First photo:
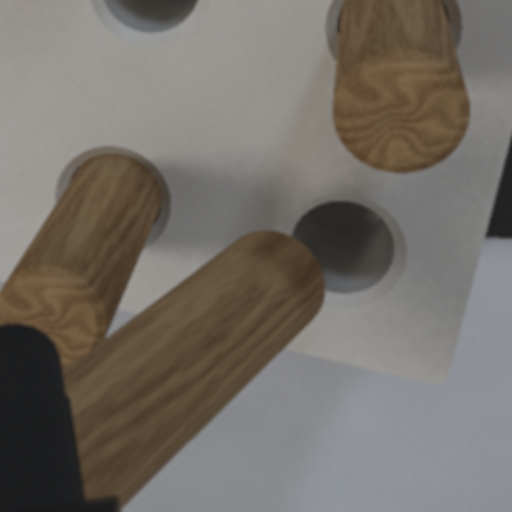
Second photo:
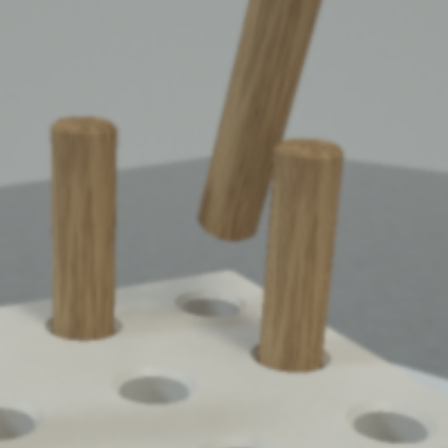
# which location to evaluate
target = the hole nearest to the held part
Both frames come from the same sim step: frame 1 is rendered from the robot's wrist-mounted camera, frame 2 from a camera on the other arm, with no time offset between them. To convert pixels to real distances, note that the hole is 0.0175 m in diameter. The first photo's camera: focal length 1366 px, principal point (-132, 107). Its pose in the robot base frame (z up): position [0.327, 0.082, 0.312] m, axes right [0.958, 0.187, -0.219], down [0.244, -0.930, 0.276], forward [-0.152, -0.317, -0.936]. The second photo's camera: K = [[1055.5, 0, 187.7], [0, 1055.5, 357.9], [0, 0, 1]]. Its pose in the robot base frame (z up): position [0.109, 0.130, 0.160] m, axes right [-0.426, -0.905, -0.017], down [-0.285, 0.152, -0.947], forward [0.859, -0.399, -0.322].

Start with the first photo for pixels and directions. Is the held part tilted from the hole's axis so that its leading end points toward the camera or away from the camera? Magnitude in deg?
away, 1°
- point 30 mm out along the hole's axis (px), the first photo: (338, 318)
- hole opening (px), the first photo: (341, 251)
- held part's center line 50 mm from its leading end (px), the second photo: (271, 55)
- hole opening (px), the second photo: (210, 303)

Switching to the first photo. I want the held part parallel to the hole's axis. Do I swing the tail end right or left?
right
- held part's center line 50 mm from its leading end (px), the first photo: (140, 394)
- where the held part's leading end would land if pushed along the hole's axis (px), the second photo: (220, 317)
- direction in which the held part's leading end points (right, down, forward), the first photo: [0.59, -0.20, 0.78]
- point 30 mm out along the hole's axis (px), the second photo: (215, 204)

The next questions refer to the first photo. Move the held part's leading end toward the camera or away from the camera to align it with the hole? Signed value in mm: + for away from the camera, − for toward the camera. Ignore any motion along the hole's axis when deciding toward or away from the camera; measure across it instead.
3.9

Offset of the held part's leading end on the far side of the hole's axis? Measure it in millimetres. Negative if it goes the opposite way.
-3.9
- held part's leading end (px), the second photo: (226, 227)
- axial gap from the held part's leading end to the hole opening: 26.6 mm
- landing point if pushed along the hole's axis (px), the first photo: (284, 223)
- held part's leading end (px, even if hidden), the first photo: (275, 278)

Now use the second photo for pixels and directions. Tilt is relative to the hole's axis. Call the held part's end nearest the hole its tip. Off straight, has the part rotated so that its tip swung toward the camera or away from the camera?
Away from the camera

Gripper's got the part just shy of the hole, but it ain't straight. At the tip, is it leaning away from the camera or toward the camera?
Away
